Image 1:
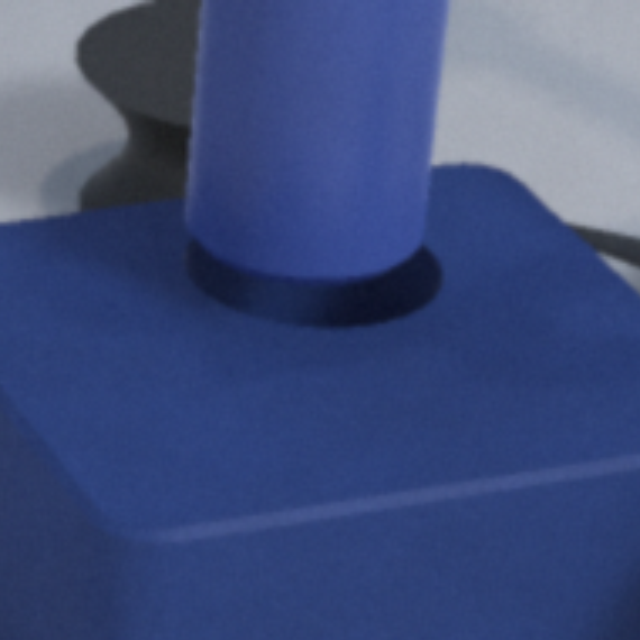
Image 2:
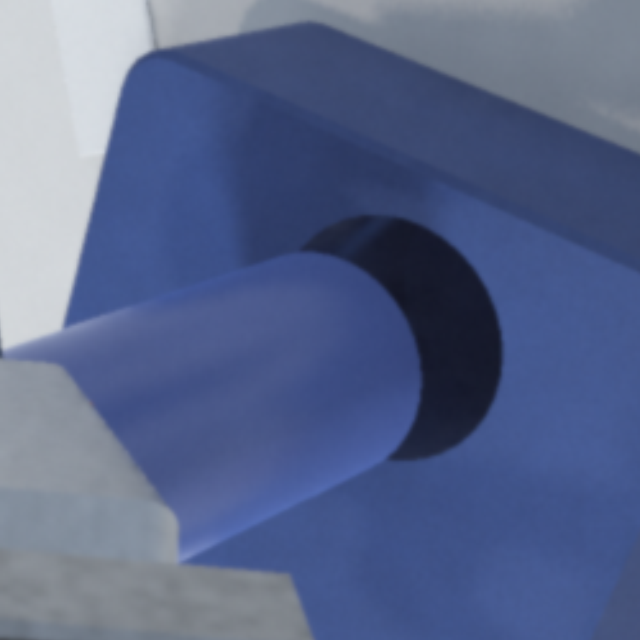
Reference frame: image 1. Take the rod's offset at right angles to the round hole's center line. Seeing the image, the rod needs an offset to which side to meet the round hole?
The right
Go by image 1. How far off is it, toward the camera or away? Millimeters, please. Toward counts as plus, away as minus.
+5.3 mm
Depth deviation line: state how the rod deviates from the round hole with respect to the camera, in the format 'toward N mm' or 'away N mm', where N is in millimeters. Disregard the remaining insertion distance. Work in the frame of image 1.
toward 5.3 mm
